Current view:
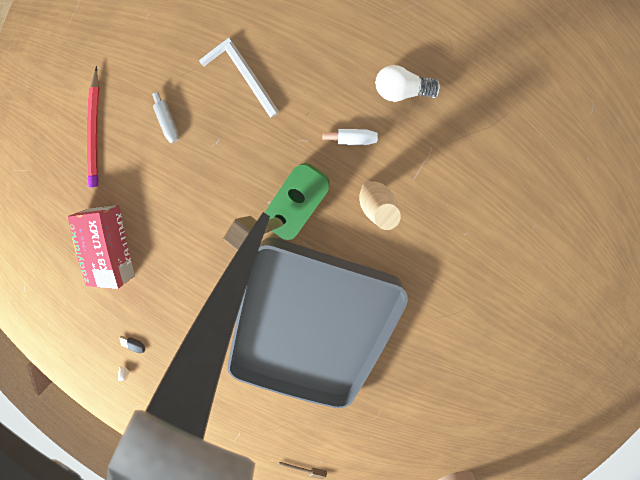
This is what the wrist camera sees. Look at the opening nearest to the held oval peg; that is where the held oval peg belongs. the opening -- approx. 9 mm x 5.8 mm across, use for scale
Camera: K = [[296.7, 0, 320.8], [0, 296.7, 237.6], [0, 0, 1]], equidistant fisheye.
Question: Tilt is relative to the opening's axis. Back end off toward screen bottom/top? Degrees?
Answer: Toward screen top, 10°
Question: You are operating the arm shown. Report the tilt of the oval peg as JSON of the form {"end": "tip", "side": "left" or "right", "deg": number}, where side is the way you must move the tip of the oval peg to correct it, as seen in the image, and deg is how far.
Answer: {"end": "tip", "side": "left", "deg": 3}
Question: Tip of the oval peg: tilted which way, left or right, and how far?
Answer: 3° to the right
